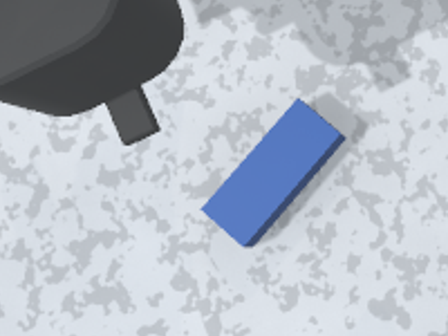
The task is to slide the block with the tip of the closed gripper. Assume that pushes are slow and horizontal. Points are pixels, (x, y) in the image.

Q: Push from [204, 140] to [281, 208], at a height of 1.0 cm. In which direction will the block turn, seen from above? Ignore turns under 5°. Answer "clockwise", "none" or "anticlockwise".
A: anticlockwise
